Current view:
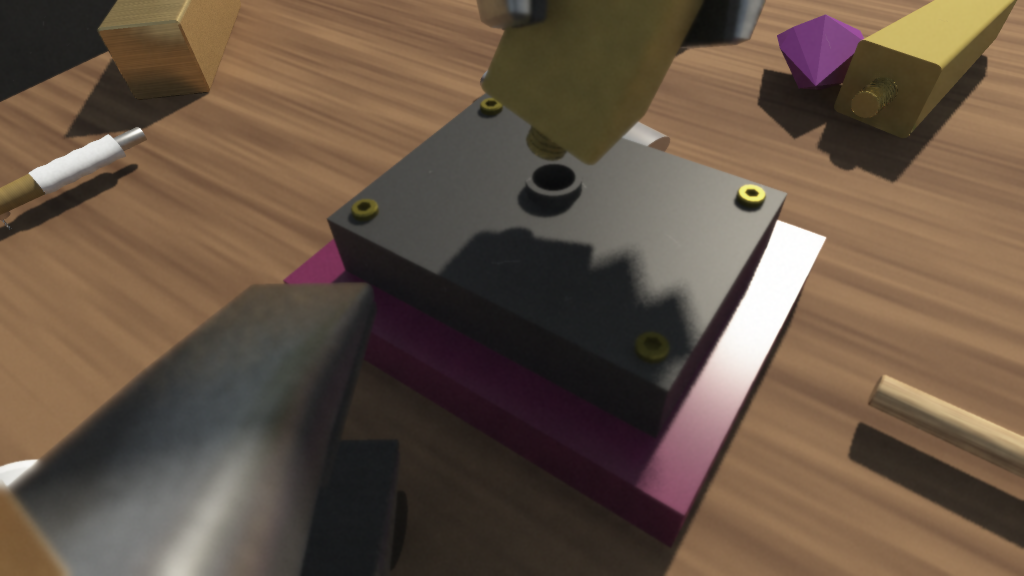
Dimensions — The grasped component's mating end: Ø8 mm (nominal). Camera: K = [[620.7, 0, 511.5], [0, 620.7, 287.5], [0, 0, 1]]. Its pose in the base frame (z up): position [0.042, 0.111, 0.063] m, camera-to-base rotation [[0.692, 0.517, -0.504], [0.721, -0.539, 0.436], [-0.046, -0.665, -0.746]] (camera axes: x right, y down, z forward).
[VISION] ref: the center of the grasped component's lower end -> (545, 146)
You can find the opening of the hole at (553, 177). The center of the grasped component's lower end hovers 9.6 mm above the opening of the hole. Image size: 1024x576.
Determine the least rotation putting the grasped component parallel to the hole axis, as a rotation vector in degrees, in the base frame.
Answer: [11, -18, 0]

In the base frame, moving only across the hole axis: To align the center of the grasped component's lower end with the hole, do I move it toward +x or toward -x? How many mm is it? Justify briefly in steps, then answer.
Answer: Move to the right ≈ 1.6 mm, along [0.72, 0.69, 0.00]
Move further from the camera ≈ 3.2 mm, along [-0.69, 0.72, 0.00]
x: 1.6 × 0.72 + 3.2 × -0.69 = -1.1 mm
Final answer: 1.1 mm -x

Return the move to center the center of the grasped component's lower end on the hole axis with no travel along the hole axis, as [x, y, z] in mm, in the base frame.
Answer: [-1.1, 3.4, 0.0]

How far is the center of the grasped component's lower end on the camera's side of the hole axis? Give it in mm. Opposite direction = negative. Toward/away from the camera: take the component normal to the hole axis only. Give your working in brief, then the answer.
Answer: Tip at (545, 146), hole at (553, 177)
Gap along the axis ≈ 9.6 mm
Pushed straight in, it lands at (545, 187)
Its miss has a component of 10.2 px nearer to the camera
Scale that way ≈ 3.2 px/mm
Offset = 10.2 / 3.2 = 3.2 mm
Final answer: 3.2

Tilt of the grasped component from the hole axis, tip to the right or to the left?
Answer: Left

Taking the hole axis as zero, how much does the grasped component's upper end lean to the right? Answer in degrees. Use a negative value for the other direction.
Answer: 20

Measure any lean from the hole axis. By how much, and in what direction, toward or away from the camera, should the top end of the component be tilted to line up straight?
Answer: 5° away from the camera

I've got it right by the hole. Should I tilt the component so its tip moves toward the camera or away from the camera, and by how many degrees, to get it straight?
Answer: Tip toward the camera, 5°
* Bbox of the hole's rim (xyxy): [532, 163, 575, 191]
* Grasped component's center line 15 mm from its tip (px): (576, 80)
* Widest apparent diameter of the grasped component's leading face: 41 px
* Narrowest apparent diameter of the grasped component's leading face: 26 px
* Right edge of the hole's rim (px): (575, 176)
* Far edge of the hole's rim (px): (553, 163)
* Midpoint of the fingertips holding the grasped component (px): (612, 36)
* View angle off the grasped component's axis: 52°
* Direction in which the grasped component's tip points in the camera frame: [-0.30, 0.56, 0.77]
